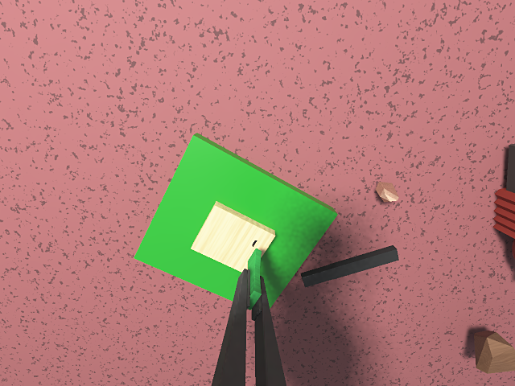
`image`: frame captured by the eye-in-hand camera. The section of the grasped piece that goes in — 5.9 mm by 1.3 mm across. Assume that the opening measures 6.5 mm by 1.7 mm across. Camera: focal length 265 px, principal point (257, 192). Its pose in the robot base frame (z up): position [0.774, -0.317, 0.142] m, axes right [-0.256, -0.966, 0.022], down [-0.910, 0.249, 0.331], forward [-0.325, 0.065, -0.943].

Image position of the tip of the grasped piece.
(254, 250)
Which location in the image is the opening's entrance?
(254, 243)
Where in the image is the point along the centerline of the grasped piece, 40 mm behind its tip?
(252, 290)
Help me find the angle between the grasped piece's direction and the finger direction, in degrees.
3°
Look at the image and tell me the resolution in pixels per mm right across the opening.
1.4
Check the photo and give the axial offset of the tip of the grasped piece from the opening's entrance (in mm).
12.3 mm
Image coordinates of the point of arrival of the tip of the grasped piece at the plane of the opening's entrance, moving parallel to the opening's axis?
(254, 241)
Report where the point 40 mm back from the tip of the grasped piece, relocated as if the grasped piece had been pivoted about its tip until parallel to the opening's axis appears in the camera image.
(255, 291)
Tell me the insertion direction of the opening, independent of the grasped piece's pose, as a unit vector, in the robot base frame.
[0.00, 0.00, -1.00]
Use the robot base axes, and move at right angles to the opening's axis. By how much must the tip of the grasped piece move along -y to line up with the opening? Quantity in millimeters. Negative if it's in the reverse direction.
-0.6
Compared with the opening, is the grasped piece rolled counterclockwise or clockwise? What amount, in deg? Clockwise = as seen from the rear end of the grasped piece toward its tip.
Can't tell exactly from this view: somewhere between 21° clockwise and 12° counterclockwise. I'd look again from closer, or from another side.
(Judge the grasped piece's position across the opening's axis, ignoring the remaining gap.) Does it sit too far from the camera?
No.
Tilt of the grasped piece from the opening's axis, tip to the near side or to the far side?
Far side
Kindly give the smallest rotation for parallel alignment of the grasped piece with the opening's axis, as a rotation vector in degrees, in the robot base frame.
[2, -2, 0]
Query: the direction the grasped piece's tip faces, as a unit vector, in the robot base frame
[-0.04, -0.03, -1.00]
